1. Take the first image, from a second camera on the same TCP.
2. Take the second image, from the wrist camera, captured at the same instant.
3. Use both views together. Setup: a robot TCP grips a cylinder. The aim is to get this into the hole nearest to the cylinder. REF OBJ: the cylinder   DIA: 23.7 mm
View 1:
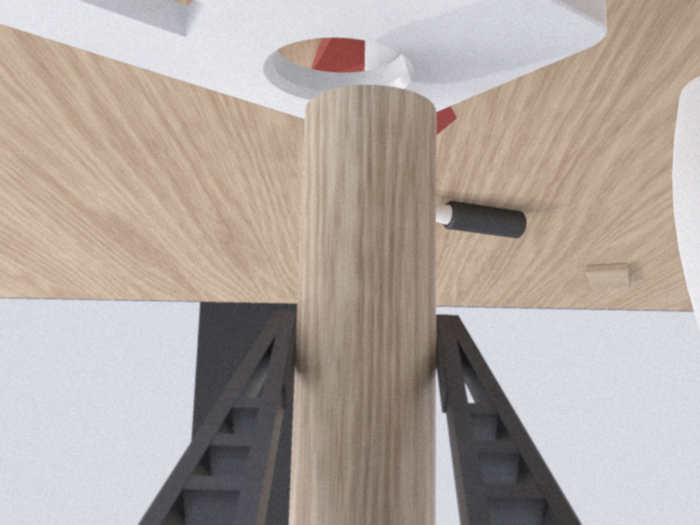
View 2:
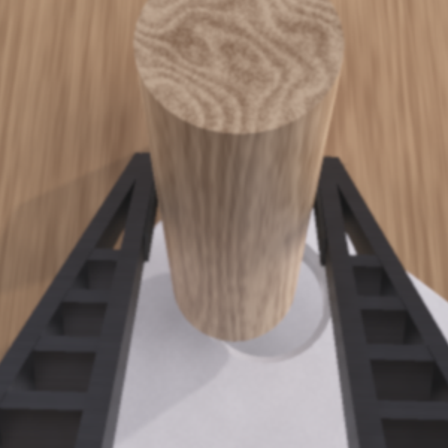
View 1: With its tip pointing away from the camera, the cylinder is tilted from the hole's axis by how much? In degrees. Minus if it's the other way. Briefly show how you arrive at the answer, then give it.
If it were straight, the cylinder would be seen about 67° from end-on
It's seen about 67° from end-on
Its rear end leans 67 - 67 = 0°
So: 0
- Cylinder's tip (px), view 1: (370, 112)
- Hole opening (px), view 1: (338, 73)
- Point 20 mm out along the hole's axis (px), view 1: (335, 177)
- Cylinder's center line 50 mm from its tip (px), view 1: (365, 392)
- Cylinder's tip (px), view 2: (234, 279)
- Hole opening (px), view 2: (264, 293)
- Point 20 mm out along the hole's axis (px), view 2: (267, 258)
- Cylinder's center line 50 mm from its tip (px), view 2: (236, 170)
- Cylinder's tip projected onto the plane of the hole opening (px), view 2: (233, 292)
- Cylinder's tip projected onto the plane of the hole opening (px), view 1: (371, 73)
